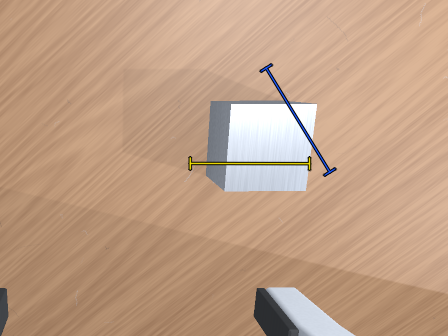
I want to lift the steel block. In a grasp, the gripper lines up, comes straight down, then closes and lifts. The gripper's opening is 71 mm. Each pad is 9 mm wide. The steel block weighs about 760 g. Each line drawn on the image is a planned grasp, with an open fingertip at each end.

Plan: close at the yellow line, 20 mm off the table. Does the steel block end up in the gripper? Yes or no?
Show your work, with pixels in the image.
Open fingertips: (190, 163) and (309, 163)
Way in: clear.
The fingers overlap it by 28 mm from their tips.
Width at the pads: 44 mm
Once gripped, the pads press on it head-on.
Weight: about 760 g
Center of mass: (255, 143), 12 mm horizontally from the middle of where it's gripped
The pads can hold that.
Answer: Yes
